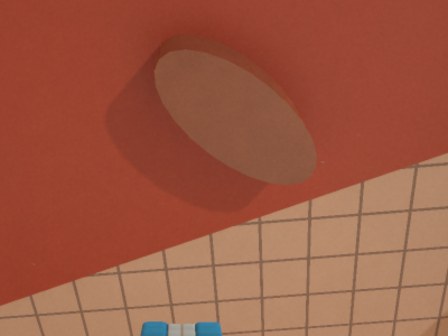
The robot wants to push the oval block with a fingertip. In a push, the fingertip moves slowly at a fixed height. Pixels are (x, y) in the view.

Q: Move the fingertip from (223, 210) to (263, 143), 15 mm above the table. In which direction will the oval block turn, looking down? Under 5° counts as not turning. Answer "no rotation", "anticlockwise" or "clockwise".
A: anticlockwise
